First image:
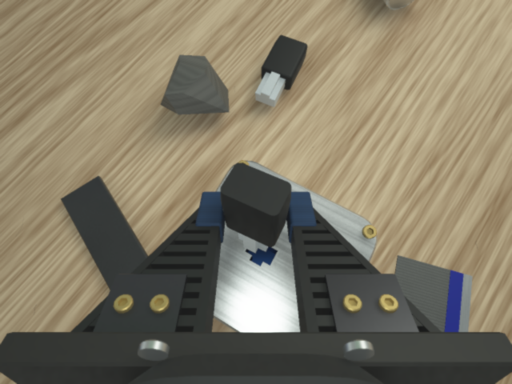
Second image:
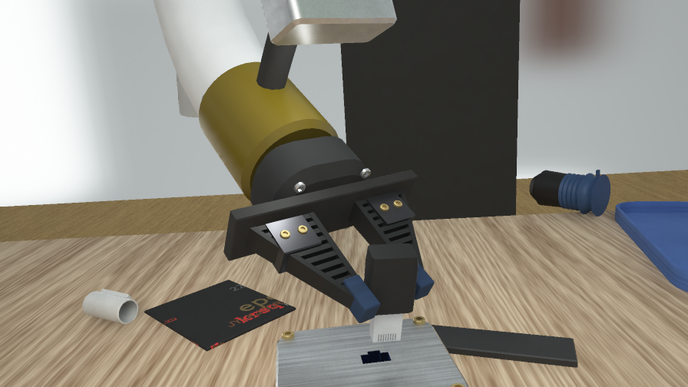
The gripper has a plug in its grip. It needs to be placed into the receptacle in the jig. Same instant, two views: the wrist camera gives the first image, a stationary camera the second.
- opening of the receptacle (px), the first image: [261, 251]
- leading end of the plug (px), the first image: [255, 238]
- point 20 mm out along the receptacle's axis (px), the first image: [261, 244]
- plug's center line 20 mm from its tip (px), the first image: [255, 217]
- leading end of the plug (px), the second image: [384, 336]
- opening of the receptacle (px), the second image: [375, 357]
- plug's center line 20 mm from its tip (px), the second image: [388, 295]
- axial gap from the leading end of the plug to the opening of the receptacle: 11 mm
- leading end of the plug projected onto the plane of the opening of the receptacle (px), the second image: [385, 359]
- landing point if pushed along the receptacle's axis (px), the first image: [256, 242]

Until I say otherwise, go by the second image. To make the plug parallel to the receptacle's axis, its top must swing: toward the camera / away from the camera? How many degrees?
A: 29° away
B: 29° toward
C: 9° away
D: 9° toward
C

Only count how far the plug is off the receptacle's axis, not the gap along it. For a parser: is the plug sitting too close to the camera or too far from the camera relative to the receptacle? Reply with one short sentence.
It is too close to the camera.

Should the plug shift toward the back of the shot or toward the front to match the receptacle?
Toward the back

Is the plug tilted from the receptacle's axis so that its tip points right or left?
left

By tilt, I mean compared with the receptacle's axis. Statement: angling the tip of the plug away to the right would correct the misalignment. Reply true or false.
true

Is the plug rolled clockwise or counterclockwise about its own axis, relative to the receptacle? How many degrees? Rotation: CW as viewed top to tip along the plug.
3° counterclockwise

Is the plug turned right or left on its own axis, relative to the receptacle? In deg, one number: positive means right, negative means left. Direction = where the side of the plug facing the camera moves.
3
